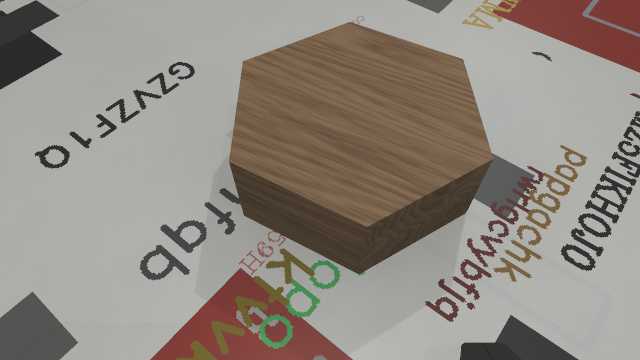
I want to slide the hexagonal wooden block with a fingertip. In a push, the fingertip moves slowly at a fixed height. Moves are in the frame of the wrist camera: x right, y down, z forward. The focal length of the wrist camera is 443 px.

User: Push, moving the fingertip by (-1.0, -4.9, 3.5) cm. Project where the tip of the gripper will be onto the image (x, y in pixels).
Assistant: (409, 154)

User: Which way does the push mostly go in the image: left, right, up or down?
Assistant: up

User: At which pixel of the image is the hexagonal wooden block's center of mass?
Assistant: (354, 137)

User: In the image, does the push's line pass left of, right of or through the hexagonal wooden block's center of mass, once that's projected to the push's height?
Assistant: Right of it

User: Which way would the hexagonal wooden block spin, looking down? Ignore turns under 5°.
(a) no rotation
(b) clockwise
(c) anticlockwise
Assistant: c
